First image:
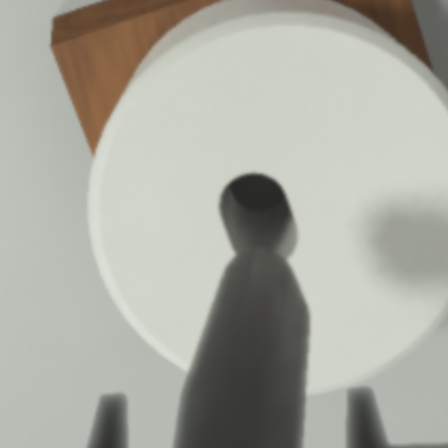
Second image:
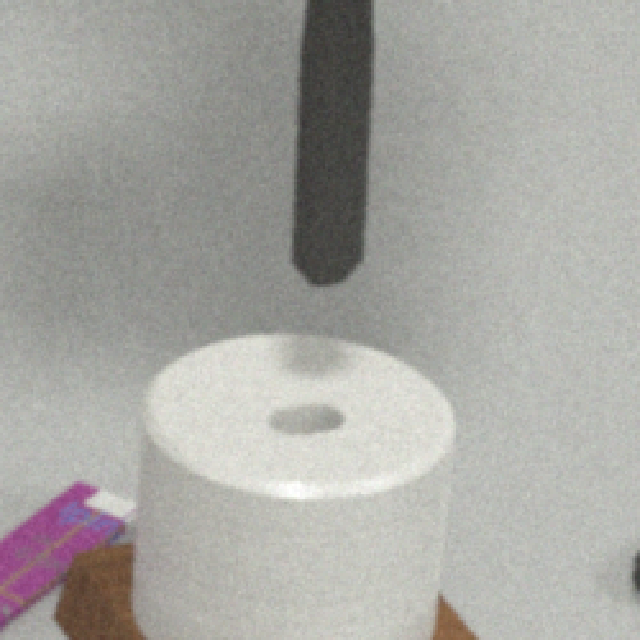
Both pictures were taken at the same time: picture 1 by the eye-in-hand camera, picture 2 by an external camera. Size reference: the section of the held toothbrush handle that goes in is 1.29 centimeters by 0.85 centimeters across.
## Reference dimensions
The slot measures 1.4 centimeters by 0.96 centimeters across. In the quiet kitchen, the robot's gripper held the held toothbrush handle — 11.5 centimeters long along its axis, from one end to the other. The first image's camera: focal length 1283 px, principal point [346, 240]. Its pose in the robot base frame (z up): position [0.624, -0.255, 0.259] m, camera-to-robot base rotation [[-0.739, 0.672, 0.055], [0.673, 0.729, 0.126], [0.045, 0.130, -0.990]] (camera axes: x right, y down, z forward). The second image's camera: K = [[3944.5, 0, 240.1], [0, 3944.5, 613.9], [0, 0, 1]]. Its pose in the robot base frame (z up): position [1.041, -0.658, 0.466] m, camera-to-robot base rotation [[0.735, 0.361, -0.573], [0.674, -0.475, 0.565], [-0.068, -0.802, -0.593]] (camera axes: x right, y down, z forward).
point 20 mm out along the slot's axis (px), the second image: [313, 319]
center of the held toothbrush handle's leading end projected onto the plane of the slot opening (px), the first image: [262, 233]
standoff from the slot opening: 28.1 mm
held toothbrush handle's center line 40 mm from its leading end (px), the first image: [245, 411]
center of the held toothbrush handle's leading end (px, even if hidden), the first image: [267, 292]
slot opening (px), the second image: [306, 419]
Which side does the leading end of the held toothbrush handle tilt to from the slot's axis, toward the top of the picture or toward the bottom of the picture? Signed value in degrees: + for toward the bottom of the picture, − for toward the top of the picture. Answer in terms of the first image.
2
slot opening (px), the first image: [258, 221]
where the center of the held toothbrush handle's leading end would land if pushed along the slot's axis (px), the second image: [315, 418]
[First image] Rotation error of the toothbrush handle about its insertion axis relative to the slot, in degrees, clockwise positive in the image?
-3
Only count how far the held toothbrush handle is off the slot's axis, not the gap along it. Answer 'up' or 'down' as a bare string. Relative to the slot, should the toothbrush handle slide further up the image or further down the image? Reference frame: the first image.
up
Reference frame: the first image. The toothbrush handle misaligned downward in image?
Yes
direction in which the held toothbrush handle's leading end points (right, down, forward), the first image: [-0.01, -0.22, 0.98]
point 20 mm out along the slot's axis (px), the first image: [262, 260]
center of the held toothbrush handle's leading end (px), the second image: [326, 277]
